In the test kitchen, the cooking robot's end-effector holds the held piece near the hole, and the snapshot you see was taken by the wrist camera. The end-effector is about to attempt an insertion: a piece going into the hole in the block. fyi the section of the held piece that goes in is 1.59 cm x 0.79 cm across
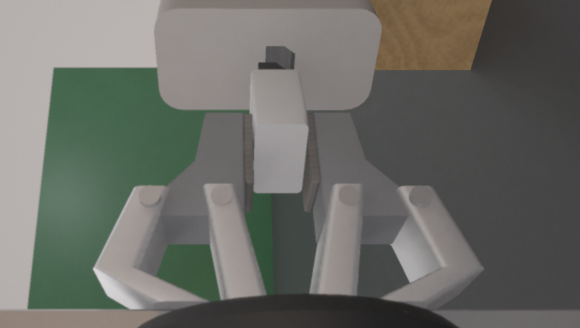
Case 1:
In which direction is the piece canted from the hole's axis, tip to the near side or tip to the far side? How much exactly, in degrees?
0°
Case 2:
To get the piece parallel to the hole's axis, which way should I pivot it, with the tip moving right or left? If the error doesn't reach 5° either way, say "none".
none
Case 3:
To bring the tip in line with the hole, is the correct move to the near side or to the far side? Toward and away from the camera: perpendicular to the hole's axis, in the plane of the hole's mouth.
near side
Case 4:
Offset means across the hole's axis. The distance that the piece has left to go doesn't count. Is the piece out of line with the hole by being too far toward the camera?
No
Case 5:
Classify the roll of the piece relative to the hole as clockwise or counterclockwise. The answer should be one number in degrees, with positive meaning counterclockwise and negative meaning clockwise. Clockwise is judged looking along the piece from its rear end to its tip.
0
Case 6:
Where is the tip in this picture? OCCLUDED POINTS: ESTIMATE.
(271, 86)
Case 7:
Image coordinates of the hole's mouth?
(279, 71)
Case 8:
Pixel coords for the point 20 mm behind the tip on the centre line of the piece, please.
(276, 130)
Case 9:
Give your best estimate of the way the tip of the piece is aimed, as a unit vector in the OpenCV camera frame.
[0.00, -0.62, 0.79]
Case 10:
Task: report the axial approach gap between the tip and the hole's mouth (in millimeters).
4.4
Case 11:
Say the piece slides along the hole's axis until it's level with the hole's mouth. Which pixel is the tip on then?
(270, 78)
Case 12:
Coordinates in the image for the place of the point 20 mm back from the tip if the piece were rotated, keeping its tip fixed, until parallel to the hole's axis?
(276, 130)
